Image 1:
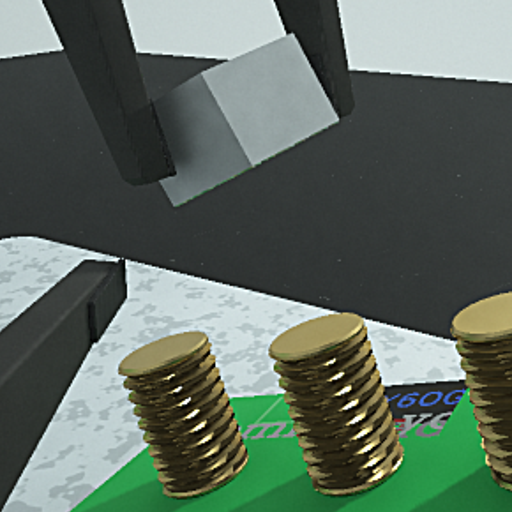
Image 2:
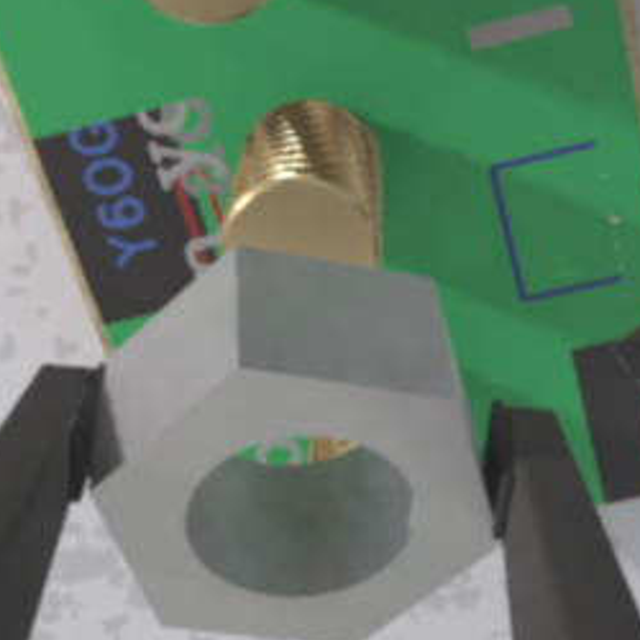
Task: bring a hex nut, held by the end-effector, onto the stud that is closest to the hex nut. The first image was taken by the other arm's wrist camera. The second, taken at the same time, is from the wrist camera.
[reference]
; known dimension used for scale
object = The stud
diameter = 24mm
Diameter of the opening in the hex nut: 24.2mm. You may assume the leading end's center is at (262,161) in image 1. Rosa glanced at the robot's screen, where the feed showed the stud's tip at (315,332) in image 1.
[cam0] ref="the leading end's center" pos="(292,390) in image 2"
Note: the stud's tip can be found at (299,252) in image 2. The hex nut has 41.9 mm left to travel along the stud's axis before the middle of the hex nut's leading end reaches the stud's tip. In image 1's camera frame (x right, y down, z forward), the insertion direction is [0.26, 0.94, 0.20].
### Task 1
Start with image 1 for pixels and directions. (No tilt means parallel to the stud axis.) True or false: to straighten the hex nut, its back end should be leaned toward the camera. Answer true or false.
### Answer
true
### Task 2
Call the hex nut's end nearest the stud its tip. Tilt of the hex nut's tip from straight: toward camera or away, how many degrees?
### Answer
Toward, 5°
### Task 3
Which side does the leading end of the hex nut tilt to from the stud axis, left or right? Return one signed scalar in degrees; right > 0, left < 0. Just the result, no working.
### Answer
11
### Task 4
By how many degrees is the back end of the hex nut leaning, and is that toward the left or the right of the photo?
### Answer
11°, toward the left.
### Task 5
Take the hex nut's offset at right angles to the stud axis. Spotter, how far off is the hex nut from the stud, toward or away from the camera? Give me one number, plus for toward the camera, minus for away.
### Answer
+1.9 mm
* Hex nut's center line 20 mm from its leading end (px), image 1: (217,80)
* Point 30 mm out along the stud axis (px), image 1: (277,211)
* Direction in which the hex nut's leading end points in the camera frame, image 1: [0.46, 0.88, 0.15]
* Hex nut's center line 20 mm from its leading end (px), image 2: (301,517)
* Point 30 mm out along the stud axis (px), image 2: (287,351)
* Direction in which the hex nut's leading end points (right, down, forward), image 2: [-0.09, -0.59, 0.80]
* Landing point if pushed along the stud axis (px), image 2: (308,243)
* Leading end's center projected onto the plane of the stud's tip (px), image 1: (316,334)
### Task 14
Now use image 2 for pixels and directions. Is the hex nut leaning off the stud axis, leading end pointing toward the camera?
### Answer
Yes
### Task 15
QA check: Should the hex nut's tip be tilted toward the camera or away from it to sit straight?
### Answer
The tip should be tilted 11° away from the camera.
